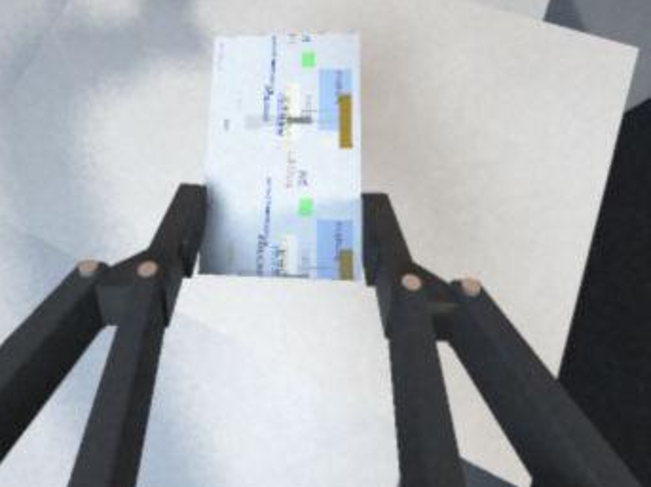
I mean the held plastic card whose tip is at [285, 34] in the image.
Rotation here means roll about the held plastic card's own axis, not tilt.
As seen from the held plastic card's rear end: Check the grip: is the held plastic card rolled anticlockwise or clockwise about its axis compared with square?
anticlockwise
